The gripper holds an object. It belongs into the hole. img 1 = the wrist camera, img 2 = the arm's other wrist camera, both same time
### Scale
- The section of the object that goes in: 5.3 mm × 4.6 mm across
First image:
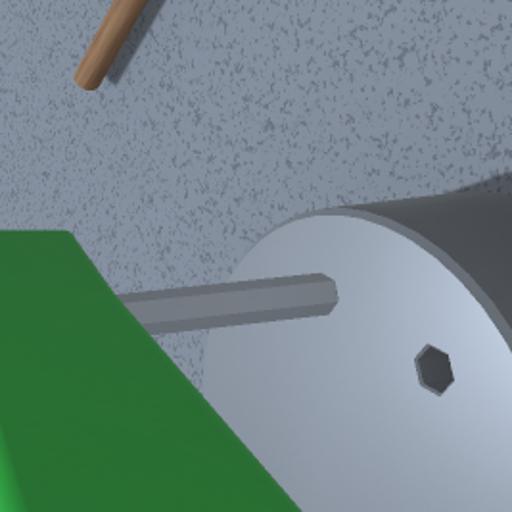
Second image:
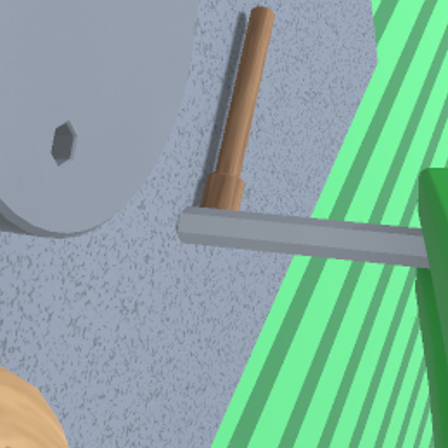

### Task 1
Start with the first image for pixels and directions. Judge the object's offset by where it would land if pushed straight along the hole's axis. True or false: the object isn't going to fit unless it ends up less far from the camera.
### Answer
False
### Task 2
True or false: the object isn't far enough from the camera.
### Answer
True
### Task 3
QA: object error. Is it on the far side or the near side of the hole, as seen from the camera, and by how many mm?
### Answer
Near side, 2.7 mm
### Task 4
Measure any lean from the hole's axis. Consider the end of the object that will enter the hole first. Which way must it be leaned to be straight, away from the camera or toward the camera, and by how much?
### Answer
Away from the camera, 4°
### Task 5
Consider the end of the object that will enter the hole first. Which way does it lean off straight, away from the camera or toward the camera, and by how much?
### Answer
Toward the camera, 4°
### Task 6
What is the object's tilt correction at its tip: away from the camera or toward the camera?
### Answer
The tip needs 4° away from the camera.
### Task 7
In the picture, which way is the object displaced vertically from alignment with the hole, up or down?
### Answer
Up
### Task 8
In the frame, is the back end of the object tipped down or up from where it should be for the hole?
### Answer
up
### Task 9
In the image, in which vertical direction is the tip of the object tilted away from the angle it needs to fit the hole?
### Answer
Down
